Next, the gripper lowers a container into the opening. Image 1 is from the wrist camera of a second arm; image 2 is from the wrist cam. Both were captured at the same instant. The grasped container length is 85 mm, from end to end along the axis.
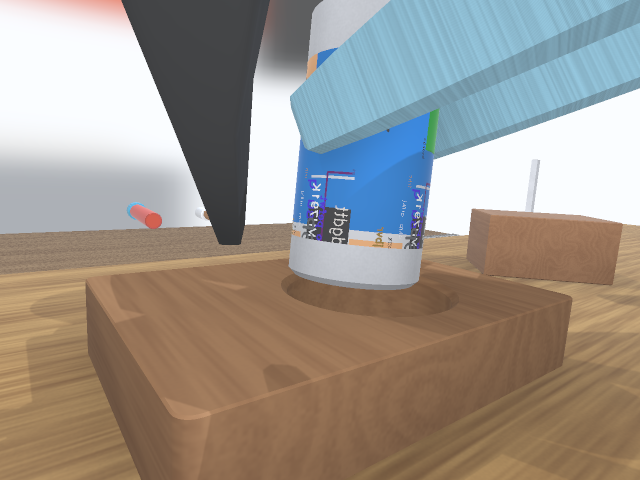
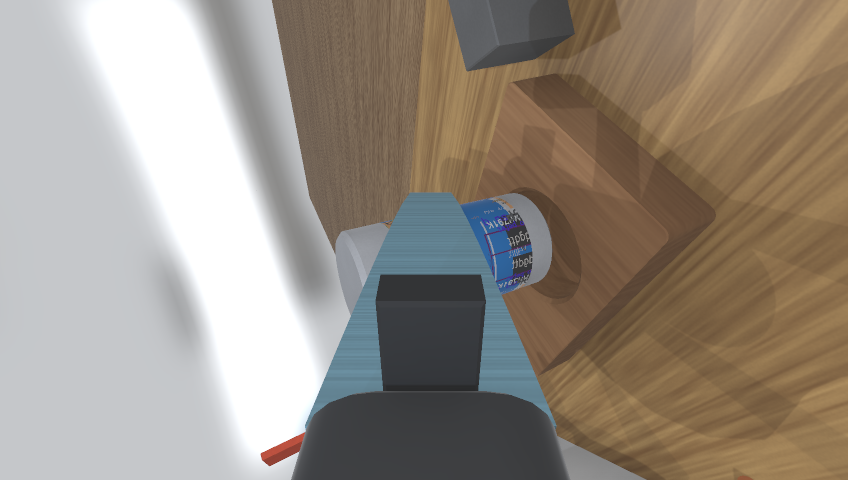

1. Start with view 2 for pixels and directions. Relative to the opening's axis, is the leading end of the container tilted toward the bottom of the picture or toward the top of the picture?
Down
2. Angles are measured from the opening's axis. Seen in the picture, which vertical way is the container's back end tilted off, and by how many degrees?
Up, 3.8°
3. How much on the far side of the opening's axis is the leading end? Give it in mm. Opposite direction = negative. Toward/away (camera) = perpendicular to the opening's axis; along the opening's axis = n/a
4.0
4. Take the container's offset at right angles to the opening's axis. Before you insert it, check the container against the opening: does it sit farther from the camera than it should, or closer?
Farther
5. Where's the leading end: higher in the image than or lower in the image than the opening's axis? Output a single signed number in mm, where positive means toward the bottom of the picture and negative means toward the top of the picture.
-6.0
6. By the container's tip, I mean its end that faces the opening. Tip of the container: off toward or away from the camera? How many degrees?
Away, 3.4°
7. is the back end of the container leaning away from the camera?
no
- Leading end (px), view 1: (352, 276)
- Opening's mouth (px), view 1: (368, 287)
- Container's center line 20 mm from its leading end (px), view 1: (358, 218)
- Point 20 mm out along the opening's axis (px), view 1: (372, 227)
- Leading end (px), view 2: (522, 237)
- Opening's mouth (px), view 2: (534, 246)
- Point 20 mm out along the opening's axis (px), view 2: (500, 260)
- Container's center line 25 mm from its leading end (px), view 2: (478, 250)
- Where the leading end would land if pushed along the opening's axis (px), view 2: (525, 236)
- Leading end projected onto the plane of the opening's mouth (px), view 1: (351, 282)
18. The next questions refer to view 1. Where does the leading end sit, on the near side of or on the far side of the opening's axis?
Far side
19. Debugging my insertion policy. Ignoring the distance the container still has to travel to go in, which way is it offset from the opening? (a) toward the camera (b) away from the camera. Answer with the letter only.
b
